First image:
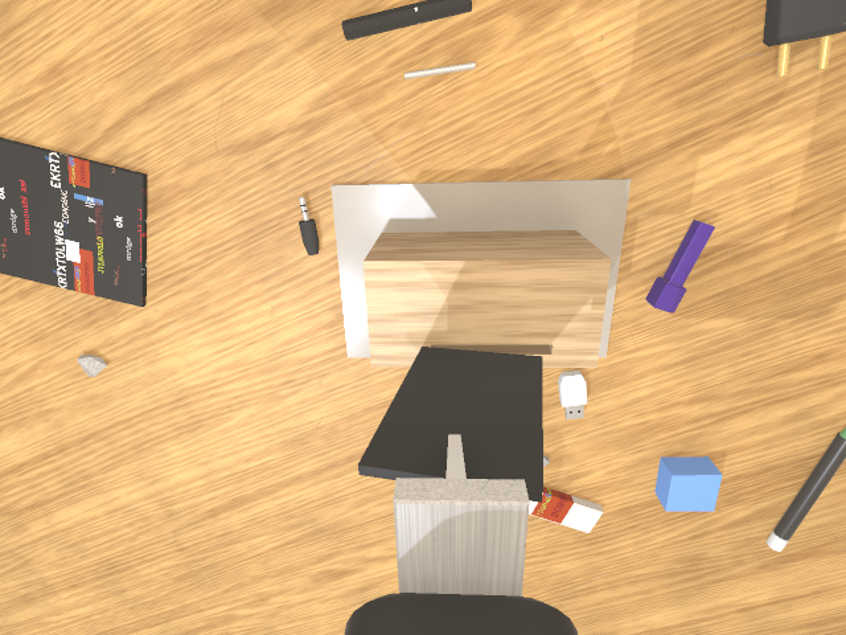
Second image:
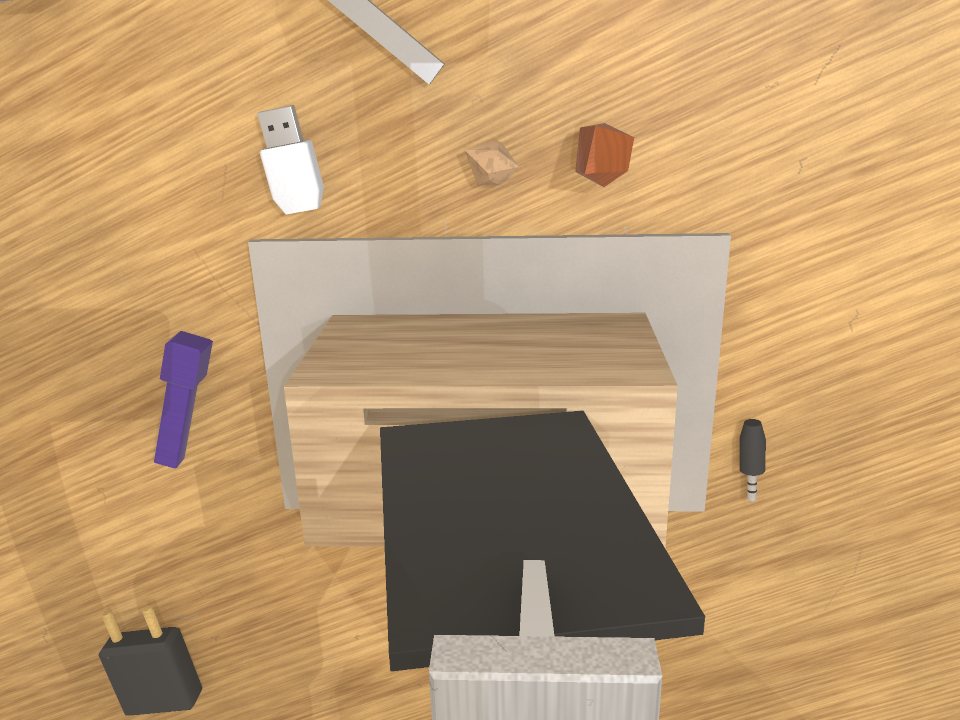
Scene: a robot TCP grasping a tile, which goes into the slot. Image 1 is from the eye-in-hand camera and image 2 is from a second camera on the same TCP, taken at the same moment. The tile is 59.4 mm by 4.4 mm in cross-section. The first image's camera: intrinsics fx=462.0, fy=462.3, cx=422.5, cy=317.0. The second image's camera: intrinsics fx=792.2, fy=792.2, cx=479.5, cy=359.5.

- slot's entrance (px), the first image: (491, 349)
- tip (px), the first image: (480, 355)
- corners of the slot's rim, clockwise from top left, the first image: (431, 345), (552, 344), (551, 354), (431, 354)
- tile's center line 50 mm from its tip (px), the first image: (465, 411)
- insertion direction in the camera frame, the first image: [0.05, -0.38, 0.92]
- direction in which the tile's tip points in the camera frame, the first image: [0.23, -0.38, 0.90]
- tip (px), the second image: (483, 425)
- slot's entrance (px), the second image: (464, 417)
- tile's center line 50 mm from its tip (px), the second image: (512, 521)
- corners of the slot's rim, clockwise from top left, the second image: (363, 409), (566, 408), (566, 425), (364, 425)
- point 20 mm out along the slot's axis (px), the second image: (459, 449)
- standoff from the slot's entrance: 6 mm
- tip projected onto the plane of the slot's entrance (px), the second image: (484, 416)
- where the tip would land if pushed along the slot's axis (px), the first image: (479, 350)
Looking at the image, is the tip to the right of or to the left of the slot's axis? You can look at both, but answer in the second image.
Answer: right
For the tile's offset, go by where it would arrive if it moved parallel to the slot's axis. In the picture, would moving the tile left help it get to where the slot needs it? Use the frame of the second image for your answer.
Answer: Yes
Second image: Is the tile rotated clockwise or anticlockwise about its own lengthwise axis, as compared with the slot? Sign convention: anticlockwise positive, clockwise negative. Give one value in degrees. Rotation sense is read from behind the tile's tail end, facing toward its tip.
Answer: 0
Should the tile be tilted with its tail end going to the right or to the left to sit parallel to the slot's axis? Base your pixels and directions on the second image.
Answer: left
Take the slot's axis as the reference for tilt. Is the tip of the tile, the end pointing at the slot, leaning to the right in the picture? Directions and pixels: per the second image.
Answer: No
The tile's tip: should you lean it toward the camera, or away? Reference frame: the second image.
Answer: toward
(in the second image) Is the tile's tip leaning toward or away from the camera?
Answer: It's leaning away from the camera.
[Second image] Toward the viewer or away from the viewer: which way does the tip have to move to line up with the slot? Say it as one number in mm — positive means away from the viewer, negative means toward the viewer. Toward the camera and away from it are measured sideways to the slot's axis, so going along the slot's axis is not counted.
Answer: 1
